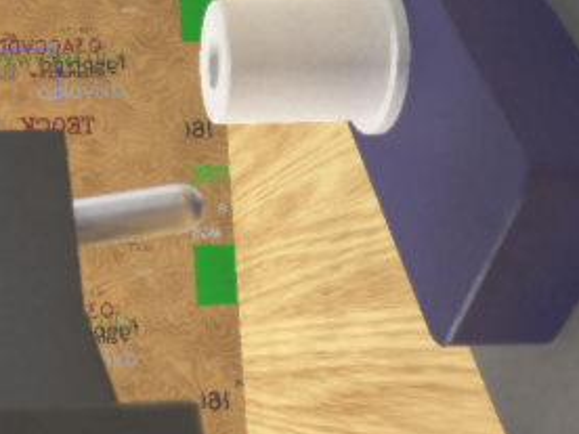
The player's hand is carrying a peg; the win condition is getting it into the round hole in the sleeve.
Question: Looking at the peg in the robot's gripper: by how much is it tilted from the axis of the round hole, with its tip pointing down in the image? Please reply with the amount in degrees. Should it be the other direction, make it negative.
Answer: -8
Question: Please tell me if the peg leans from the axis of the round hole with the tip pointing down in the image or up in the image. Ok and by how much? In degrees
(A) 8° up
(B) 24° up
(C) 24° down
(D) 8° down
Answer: A
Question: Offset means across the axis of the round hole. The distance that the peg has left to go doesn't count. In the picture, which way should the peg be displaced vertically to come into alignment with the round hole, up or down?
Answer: Up
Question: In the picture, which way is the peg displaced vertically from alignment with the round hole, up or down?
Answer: Down
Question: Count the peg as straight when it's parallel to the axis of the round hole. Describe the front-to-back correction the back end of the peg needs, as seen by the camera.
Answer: Leaning toward the camera
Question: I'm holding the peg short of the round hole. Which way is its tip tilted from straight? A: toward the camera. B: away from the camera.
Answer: A
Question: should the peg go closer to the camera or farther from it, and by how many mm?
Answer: farther from the camera, 12 mm
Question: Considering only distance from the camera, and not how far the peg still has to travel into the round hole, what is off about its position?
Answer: It is too close to the camera
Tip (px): (203, 204)
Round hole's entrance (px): (212, 61)
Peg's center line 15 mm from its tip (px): (92, 221)
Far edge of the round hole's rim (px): (207, 63)
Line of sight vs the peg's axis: 83°
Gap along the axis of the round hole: 4 mm
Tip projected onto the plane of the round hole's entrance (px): (234, 203)
